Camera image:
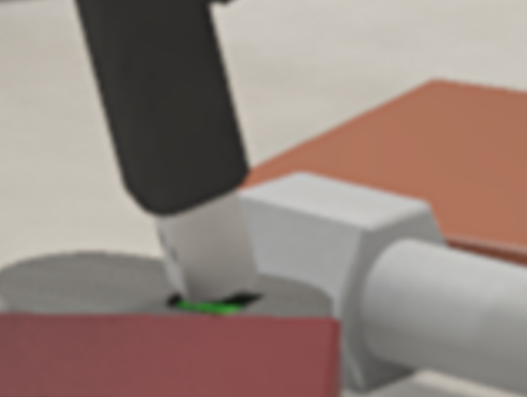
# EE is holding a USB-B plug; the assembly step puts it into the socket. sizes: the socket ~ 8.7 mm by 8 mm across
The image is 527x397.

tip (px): [212, 279]
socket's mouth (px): [210, 300]
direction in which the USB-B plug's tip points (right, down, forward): [0.19, 0.85, 0.49]
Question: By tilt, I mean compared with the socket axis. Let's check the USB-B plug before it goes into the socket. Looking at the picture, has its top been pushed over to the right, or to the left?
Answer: Left
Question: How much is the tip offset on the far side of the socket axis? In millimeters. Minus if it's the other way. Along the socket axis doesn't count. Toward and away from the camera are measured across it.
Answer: -0.1
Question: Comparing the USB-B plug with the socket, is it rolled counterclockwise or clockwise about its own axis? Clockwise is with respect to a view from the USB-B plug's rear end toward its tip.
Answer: clockwise
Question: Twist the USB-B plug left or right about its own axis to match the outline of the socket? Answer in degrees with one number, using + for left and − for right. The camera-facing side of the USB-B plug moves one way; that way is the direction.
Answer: -41
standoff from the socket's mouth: 2.2 mm
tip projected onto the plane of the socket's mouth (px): [212, 300]
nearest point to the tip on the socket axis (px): [210, 279]
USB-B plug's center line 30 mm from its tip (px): [148, 28]
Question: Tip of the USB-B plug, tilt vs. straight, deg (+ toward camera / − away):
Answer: -17°
